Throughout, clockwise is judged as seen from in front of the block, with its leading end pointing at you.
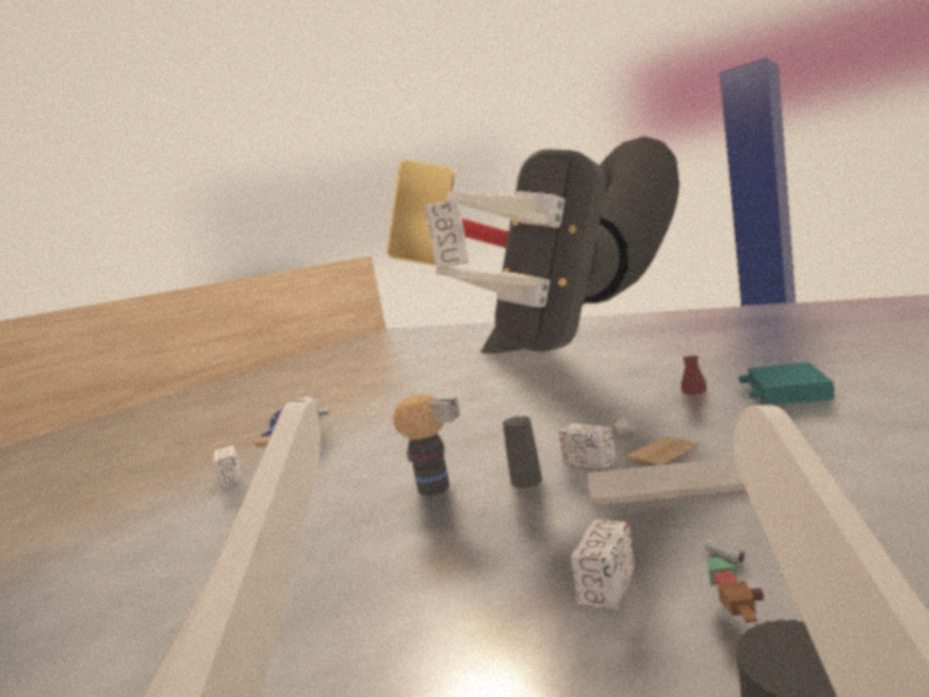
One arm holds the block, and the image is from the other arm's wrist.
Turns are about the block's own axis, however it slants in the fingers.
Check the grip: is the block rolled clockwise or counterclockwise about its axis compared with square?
counterclockwise

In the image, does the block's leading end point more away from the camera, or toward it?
toward
